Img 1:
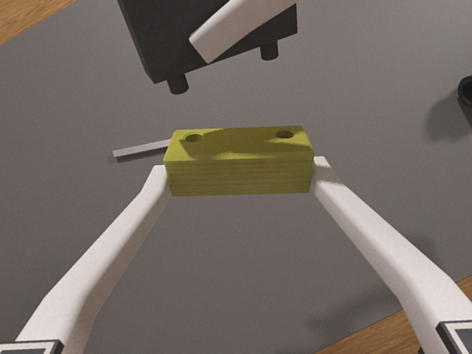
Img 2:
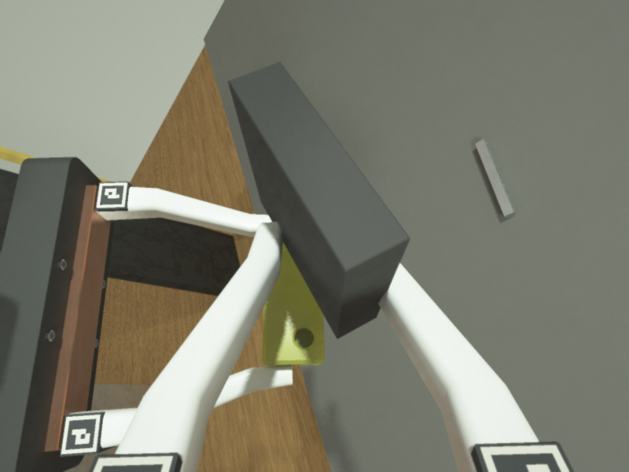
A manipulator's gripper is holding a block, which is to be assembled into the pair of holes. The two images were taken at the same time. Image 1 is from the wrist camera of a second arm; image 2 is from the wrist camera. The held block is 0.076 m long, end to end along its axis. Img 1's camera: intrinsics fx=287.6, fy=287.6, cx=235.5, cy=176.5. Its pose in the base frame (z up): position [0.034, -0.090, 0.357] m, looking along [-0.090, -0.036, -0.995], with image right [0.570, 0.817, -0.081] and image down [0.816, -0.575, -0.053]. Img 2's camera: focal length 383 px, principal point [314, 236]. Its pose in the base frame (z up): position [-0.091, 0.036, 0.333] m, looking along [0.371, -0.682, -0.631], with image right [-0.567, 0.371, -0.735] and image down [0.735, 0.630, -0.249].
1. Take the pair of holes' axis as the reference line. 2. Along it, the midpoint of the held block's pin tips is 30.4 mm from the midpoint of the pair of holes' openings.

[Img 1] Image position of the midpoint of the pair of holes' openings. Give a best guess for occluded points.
[238, 134]

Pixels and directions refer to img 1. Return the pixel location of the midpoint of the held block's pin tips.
[226, 73]

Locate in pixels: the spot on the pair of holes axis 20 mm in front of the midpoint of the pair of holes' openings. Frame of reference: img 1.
[236, 98]

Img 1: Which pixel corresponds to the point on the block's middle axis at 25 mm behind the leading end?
[214, 15]

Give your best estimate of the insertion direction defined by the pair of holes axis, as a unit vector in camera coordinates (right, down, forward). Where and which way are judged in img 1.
[0.05, 0.80, 0.60]

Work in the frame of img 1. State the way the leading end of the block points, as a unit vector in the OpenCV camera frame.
[0.18, 0.75, 0.64]

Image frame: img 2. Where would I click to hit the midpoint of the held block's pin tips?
[314, 264]

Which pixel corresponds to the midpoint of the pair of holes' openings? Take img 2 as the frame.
[303, 289]

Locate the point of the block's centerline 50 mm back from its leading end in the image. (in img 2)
[310, 202]

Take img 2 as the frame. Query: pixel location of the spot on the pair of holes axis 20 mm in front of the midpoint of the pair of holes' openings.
[304, 280]

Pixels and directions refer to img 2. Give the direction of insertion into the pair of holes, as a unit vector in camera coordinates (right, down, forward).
[-0.05, 0.34, 0.94]

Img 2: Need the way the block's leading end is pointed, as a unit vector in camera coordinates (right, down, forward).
[0.03, 0.46, 0.89]

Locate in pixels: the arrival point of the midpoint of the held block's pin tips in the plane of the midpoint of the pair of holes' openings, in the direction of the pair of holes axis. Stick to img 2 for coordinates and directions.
[311, 280]

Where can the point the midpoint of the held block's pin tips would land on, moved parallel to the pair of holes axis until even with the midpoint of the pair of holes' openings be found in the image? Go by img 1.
[230, 131]

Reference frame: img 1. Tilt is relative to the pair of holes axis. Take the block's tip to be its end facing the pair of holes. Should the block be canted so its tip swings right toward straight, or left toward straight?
Left

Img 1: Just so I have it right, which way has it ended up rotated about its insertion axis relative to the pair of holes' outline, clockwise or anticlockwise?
Anticlockwise

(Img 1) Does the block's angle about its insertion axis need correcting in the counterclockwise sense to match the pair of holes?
No.

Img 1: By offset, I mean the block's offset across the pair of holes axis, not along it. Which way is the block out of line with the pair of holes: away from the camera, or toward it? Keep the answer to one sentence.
It is out of line away from the camera.

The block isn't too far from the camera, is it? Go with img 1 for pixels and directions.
Yes, it is.

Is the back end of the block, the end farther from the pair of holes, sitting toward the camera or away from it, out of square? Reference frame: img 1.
Toward the camera

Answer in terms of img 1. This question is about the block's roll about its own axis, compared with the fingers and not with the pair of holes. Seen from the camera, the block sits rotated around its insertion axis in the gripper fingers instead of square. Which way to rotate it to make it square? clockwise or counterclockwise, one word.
clockwise

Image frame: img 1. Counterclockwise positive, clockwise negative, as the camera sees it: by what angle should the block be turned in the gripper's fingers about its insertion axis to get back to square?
-27°

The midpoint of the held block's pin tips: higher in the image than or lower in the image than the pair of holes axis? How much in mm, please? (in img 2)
Higher, 4.4 mm

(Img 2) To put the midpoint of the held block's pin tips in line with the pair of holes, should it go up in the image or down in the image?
Down
